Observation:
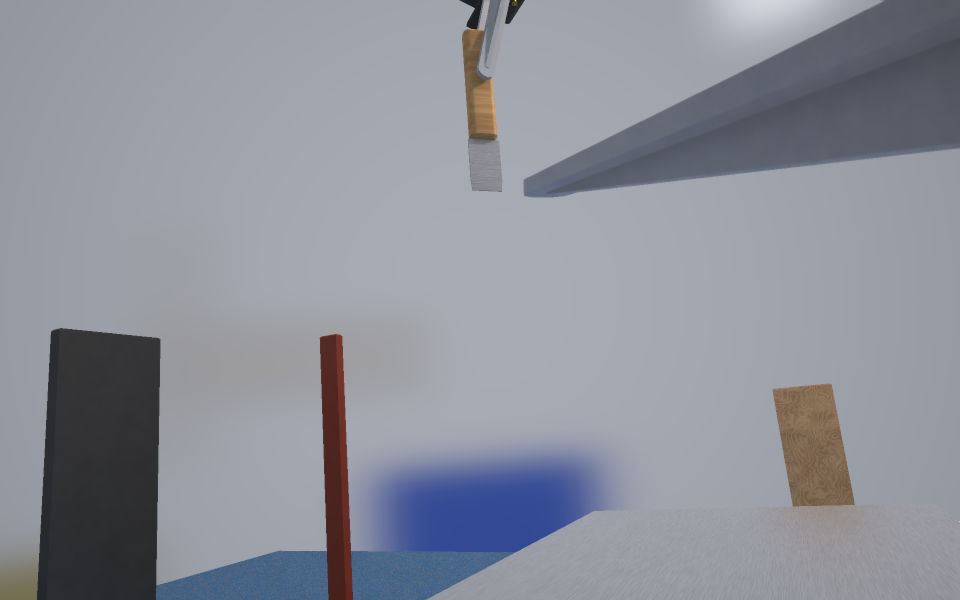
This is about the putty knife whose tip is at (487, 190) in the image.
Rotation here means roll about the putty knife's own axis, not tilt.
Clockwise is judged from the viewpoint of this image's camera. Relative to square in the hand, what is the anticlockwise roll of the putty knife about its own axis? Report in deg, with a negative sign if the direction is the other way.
10
